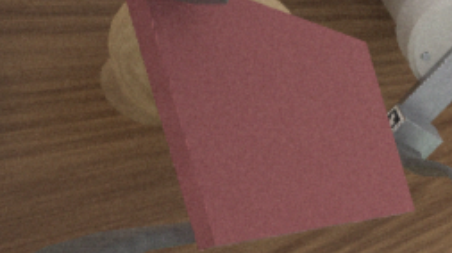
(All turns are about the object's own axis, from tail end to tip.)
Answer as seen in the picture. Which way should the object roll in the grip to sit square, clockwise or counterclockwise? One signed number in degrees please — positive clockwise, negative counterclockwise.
16
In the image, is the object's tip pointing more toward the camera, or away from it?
Away
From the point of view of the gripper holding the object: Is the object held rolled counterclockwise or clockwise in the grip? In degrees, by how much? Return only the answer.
Counterclockwise, 16 degrees
